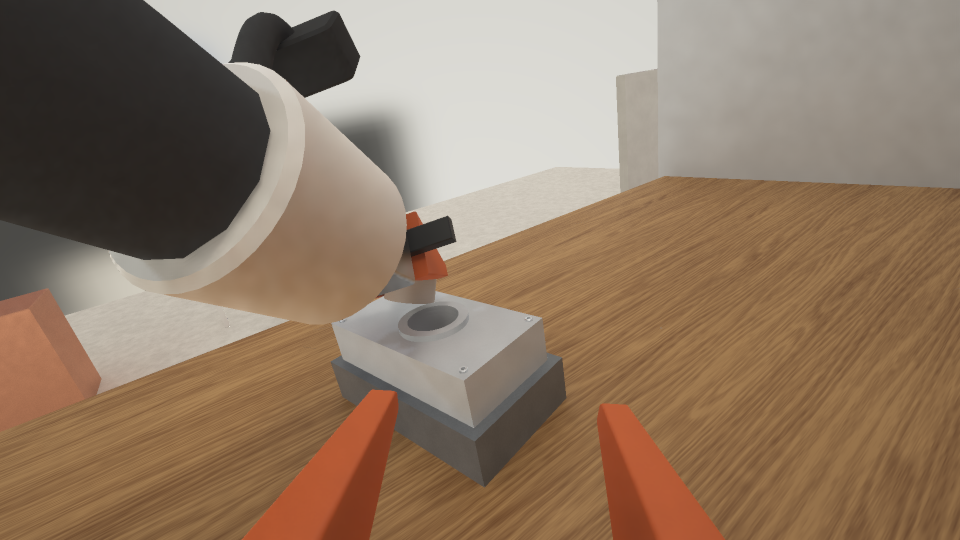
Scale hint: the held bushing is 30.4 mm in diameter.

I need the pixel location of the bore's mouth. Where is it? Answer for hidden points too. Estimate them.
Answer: (433, 317)
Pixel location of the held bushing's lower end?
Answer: (409, 299)
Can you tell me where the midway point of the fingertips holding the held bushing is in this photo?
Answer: (411, 281)
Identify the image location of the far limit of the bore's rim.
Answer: (430, 307)
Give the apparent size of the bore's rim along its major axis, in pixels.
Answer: 52 px
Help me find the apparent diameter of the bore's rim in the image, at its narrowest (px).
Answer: 23 px
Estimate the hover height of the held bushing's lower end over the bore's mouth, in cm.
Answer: 1.0 cm
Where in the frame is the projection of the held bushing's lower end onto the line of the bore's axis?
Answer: (429, 302)
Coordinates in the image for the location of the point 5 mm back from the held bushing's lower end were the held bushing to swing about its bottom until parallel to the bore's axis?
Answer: (407, 291)
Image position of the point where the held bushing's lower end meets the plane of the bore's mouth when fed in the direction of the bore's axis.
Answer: (413, 313)
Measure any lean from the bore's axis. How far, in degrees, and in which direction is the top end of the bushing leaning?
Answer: 18° to the right
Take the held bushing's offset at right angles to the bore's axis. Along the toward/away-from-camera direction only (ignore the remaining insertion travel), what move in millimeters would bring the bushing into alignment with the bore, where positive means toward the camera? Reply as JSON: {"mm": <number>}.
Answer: {"mm": 12}
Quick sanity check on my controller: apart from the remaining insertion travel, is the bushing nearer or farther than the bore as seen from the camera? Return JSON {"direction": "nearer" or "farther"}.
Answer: {"direction": "farther"}
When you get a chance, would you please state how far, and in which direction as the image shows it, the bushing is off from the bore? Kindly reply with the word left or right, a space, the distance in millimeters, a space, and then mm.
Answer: left 11 mm
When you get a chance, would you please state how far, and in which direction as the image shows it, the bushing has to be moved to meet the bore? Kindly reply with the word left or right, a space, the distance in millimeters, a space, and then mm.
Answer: right 11 mm
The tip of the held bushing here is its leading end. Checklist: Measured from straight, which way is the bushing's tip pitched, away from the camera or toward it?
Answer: The tip is pitched 14° toward the camera.
